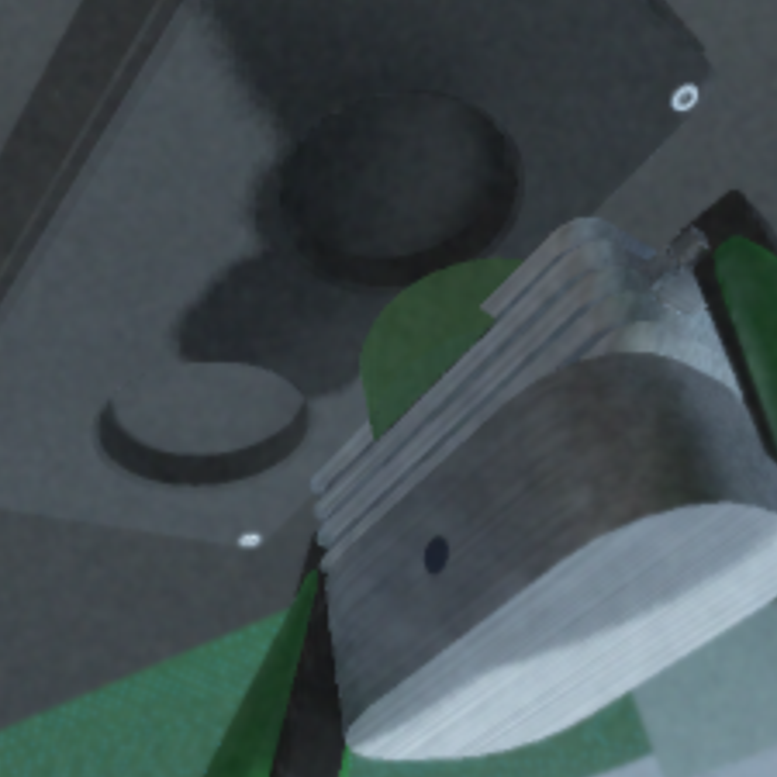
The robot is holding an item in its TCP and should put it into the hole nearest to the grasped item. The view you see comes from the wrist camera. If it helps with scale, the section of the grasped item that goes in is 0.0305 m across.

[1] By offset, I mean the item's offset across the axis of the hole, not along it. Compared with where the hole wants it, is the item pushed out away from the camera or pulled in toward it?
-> Pushed out
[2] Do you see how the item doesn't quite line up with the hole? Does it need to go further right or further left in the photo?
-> It needs to go further left.
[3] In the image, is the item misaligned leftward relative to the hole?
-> No
